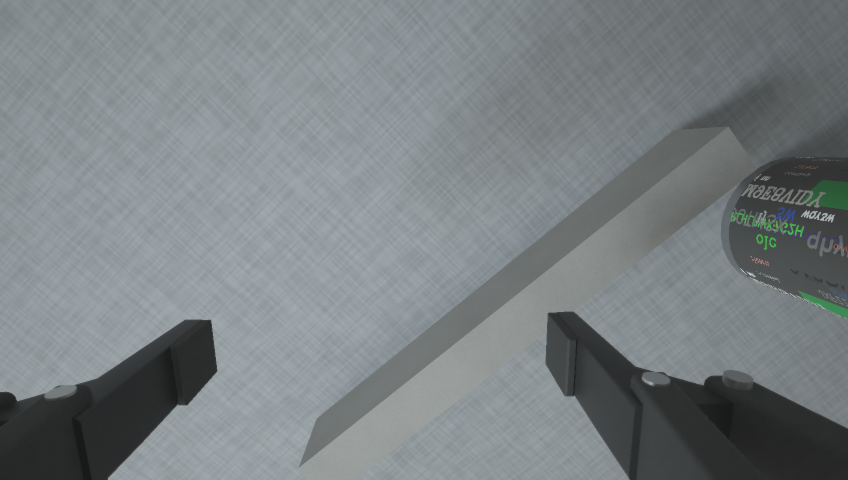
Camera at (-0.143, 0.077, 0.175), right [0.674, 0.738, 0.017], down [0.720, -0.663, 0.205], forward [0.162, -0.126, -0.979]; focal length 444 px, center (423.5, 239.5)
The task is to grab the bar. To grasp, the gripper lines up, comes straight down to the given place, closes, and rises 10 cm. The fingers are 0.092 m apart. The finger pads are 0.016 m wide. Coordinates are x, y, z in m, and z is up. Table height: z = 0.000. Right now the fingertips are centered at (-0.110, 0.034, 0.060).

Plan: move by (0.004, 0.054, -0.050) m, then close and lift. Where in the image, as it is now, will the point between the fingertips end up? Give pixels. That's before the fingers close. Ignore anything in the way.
(504, 199)

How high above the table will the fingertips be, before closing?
0.010 m

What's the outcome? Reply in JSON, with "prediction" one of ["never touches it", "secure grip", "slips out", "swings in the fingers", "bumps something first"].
{"prediction": "bumps something first"}

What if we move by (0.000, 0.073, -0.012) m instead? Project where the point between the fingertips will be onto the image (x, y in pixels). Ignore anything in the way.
(570, 162)

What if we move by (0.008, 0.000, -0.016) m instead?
(401, 336)

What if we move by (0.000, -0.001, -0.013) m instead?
(383, 324)

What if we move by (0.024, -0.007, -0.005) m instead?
(420, 402)
